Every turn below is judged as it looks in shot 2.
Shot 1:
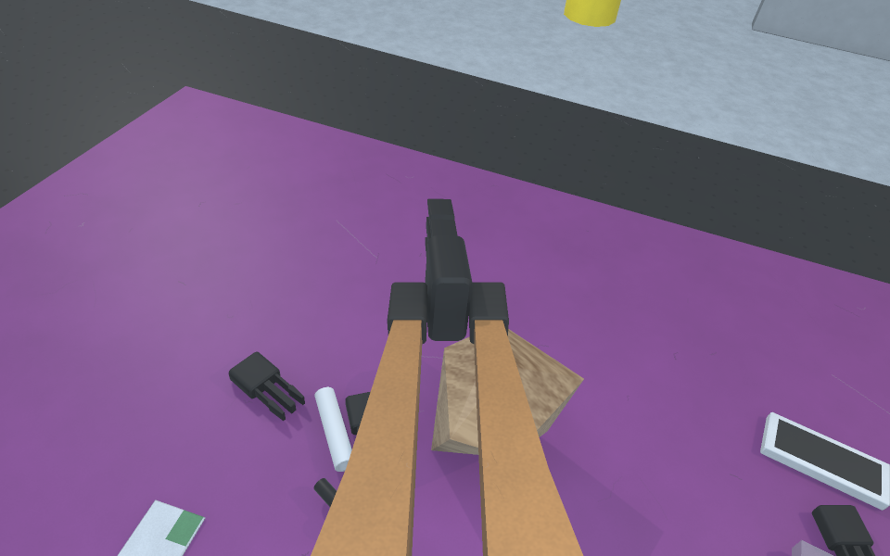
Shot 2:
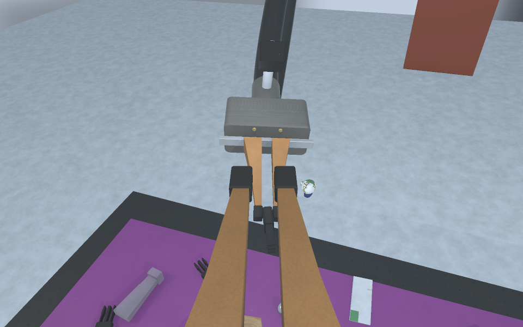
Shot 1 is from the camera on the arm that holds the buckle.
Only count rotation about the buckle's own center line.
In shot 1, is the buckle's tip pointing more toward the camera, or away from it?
away

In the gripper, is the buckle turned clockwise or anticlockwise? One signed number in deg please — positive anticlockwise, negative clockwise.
4.6

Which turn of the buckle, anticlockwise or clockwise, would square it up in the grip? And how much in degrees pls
4.6° clockwise
